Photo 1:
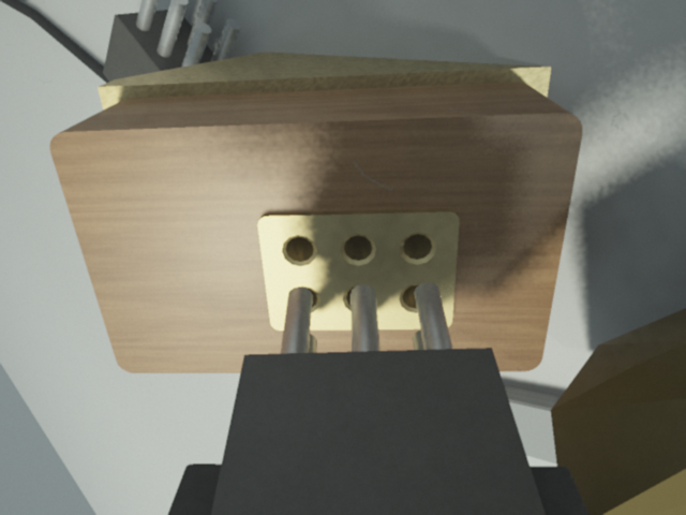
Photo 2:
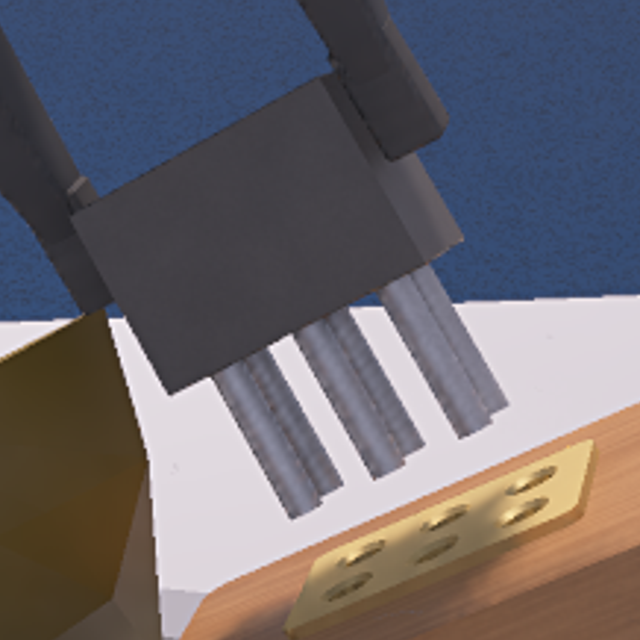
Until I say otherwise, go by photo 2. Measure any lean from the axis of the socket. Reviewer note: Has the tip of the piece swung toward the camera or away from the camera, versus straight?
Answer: The tip has swung 7.6° toward the camera.

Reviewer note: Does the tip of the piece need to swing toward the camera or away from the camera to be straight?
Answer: The tip needs to swing 7.6° away from the camera.

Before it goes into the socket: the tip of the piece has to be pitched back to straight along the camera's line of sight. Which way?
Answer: Away from the lens

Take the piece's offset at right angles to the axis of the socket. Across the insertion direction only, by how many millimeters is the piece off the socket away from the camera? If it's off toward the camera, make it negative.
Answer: +4.3 mm
